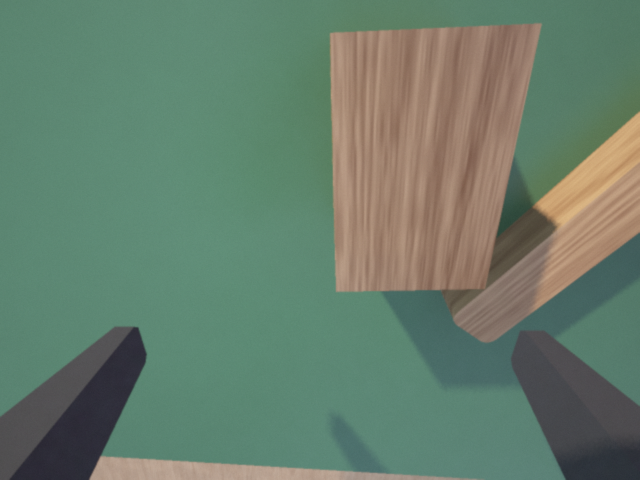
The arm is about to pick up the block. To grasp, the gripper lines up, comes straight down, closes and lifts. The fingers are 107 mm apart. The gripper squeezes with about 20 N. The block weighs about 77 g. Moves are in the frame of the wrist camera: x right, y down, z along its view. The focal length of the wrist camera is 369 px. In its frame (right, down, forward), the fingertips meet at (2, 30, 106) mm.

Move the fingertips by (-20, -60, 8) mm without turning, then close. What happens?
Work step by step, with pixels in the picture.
Open fingertips: (90, 141) and (436, 140)
Their height above the table: 19 mm
Way in: a finger hits the block at (488, 149).
Answer: A finger hits the block on the way in.

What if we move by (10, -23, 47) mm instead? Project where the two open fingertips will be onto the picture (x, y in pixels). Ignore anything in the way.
(220, 254) and (479, 256)

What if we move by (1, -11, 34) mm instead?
(187, 286) and (469, 288)
